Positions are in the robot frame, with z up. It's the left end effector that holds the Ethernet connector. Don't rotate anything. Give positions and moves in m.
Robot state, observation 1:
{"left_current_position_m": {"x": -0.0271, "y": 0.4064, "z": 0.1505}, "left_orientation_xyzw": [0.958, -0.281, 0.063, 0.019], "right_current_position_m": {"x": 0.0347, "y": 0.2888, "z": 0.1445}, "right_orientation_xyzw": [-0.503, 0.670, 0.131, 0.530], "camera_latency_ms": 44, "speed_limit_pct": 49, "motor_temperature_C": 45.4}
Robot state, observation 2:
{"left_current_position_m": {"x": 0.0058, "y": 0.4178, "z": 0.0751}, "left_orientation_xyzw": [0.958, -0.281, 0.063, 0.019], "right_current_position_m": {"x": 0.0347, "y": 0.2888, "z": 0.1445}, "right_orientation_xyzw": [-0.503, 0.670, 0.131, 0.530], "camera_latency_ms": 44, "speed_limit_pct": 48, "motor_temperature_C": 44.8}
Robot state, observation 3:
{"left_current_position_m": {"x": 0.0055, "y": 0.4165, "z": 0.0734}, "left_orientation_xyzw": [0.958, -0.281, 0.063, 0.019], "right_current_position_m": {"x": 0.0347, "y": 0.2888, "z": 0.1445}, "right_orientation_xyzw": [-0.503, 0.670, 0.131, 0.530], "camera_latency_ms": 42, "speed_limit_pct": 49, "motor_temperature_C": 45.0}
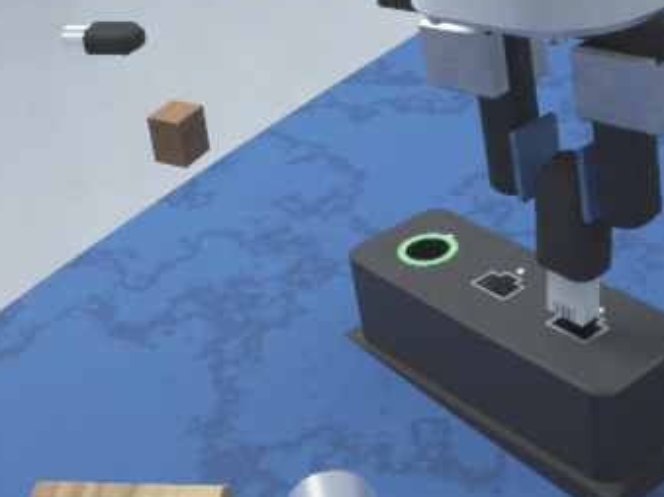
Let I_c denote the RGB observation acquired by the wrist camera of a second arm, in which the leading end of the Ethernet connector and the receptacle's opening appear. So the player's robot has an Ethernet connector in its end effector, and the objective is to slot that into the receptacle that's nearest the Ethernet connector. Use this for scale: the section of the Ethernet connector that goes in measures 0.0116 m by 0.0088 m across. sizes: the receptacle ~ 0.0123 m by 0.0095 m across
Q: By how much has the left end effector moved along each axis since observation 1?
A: {"x": 0.0326, "y": 0.0101, "z": -0.0771}
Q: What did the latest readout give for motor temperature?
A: 45.0 C
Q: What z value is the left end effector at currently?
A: 0.0734 m
